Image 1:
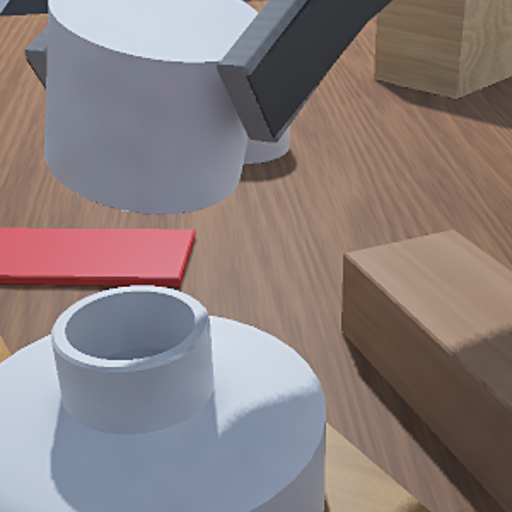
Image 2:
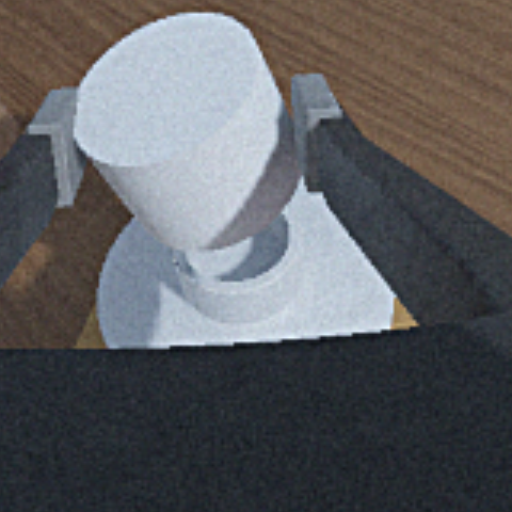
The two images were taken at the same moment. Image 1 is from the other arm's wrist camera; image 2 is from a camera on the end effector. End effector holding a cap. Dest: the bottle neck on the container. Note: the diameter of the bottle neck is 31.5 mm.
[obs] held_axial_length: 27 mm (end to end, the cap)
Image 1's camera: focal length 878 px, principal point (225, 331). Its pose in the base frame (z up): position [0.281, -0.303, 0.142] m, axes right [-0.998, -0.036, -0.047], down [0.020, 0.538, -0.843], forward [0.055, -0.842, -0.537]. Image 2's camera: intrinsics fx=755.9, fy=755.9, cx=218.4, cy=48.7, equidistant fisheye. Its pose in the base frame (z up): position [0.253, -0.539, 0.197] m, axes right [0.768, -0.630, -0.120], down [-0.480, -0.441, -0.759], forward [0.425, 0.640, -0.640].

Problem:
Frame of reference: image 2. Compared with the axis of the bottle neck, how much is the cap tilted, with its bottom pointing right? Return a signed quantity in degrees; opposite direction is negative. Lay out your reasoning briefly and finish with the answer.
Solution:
Bottom at (217, 175)
20 mm back along its center line: (177, 110)
If it were straight, that would be at (204, 103)
The difference has a component of 27.2 px left
At about 5.53 px/mm, that's 27.2 / 5.53 = 4.9 mm
Its upper end leans asin(4.9 / 20) = 14° that way, so its bottom points right
So: 14
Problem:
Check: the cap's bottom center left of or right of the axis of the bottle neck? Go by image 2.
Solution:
Left
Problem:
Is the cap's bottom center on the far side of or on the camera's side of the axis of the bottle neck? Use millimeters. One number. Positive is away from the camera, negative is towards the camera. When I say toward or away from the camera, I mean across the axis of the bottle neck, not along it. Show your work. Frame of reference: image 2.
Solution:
Image 2: bottom at (217, 175), bottle neck at (235, 236)
Image 1: bottom at (144, 160), bottle neck at (130, 323)
Let g be the gap along the axis, d the offset away from image 2's camera, and s the offset to the right in image 2
s ≈ -1.4 mm
In image 2 it looks 12.6 mm out along the axis: 0.59 g + 0.81 d + 0.01 s = 12.6
In image 1 it looks 29.4 mm out along the axis: 0.85 g - 0.38 d + 0.35 s = 29.4
Solving: g = 31.8 mm, d = -7.6 mm
So: -7.6
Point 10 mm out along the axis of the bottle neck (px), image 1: (125, 279)
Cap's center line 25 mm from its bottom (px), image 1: (158, 27)
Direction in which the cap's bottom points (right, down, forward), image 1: [-0.16, 0.75, 0.64]
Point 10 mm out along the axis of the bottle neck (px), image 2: (231, 210)
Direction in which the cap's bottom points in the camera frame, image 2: [0.36, 0.69, 0.62]
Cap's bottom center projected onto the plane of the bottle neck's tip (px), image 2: (234, 262)
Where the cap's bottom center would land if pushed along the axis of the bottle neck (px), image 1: (159, 308)
